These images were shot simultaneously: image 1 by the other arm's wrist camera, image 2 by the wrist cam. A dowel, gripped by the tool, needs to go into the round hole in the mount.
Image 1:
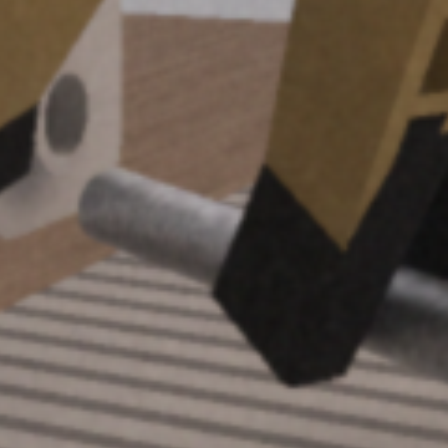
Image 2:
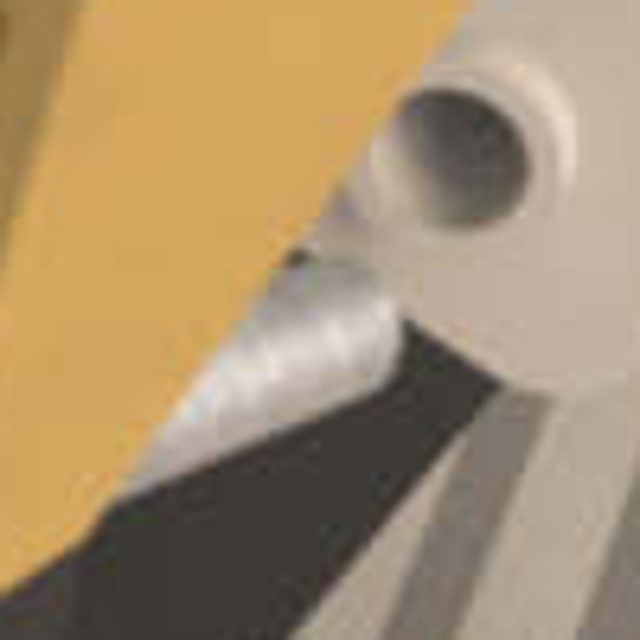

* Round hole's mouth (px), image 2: (449, 161)
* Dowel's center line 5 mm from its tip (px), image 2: (283, 349)
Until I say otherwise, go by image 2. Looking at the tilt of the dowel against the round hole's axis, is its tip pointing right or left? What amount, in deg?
Right, 26°
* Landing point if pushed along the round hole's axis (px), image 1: (68, 200)
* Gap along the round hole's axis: 5.0 mm
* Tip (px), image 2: (342, 324)
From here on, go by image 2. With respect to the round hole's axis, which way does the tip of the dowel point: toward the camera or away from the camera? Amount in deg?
Away, 3°
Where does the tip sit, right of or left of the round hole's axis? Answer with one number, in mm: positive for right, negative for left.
-0.9
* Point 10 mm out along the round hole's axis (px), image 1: (152, 124)
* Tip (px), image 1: (109, 205)
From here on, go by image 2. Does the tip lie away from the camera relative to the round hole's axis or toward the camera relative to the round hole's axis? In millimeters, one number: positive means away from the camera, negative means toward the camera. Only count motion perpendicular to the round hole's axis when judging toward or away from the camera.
8.9
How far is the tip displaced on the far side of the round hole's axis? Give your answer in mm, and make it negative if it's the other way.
8.9
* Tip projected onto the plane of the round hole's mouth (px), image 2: (369, 275)
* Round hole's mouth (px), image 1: (66, 115)
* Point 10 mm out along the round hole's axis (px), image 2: (396, 263)
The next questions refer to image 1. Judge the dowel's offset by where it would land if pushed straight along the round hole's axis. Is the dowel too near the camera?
No
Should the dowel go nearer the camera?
Yes
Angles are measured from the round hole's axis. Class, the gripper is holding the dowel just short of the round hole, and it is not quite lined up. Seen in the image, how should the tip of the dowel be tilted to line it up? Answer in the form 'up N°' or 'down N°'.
down 7°
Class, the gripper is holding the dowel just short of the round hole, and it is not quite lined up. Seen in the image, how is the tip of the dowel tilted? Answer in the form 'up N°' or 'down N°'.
up 7°
